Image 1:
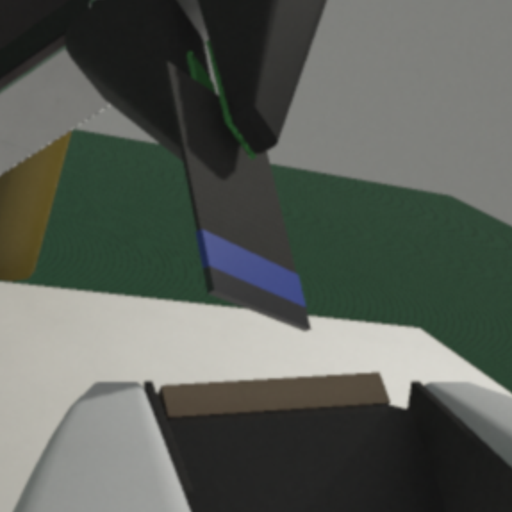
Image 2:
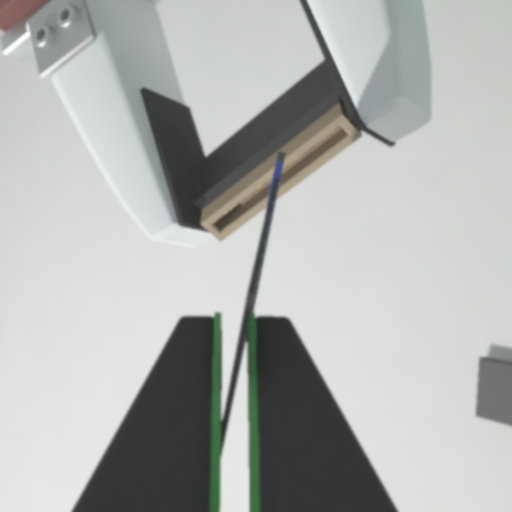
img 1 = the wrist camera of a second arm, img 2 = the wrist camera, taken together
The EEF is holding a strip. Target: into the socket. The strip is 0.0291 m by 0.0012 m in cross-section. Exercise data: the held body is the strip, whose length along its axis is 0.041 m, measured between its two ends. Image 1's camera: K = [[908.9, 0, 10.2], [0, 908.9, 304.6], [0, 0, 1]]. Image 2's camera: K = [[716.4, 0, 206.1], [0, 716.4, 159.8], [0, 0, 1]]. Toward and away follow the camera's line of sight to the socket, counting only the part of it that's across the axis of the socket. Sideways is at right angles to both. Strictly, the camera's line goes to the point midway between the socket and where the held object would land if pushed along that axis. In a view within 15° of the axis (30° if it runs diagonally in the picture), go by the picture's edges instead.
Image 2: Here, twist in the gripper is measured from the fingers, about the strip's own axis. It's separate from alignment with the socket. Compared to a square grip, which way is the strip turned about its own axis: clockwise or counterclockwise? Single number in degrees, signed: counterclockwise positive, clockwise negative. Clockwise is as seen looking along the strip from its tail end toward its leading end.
-9
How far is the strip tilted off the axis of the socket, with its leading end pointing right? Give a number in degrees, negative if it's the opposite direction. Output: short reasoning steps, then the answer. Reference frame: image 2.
Leading end at (266, 232)
30 mm back along its center line: (241, 343)
If it were straight, that would be at (266, 366)
The difference has a component of 24.3 px left
At about 7.93 px/mm, that's 24.3 / 7.93 = 3.1 mm
Its tail end leans asin(3.1 / 30) = 6° that way, so its leading end points right
So: 6
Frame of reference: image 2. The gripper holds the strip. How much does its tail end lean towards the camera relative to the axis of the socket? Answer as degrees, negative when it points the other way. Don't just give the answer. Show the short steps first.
If it were straight, the strip would be seen about 34° from end-on
It's seen about 28° from end-on
Its tail end leans 34 - 28 = 6° towards the camera, so its leading end points away from the camera
So: 6
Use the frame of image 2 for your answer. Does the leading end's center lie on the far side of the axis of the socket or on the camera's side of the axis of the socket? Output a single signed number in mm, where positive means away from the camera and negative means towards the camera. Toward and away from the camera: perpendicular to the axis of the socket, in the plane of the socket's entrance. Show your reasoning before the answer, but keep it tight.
Image 2: leading end at (266, 232), socket at (277, 181)
Image 1: leading end at (262, 312), socket at (266, 386)
Let g be the gap along the axis, d the offset away from image 2's camera, and s the offset to the right in image 2
s ≈ -2.2 mm
In image 2 it looks 8.3 mm out along the axis: 0.5 g + 0.86 d + 0.01 s = 8.3
In image 1 it looks 11.2 mm out along the axis: 0.92 g - 0.39 d - 0.1 s = 11.2
Solving: g = 12.9 mm, d = 2.2 mm
So: 2.2
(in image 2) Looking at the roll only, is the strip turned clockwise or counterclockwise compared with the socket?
Counterclockwise
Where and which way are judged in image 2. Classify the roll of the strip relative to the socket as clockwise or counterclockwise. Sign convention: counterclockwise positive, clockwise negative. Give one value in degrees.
39
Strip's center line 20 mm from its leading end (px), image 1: (238, 200)
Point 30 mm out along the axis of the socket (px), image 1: (218, 224)
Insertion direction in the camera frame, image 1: [0.11, 0.84, -0.52]
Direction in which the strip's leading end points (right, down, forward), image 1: [0.10, 0.92, -0.39]
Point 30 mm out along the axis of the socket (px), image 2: (281, 289)
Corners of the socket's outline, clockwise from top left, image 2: (212, 224), (340, 126), (349, 135), (220, 232)
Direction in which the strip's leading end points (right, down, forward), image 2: [0.18, -0.37, 0.91]
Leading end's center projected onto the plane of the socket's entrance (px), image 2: (265, 192)
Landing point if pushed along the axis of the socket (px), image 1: (285, 386)
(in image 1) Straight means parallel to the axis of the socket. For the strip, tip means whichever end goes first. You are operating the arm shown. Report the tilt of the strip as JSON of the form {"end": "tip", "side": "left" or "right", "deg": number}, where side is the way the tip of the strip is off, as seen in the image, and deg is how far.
{"end": "tip", "side": "left", "deg": 4}
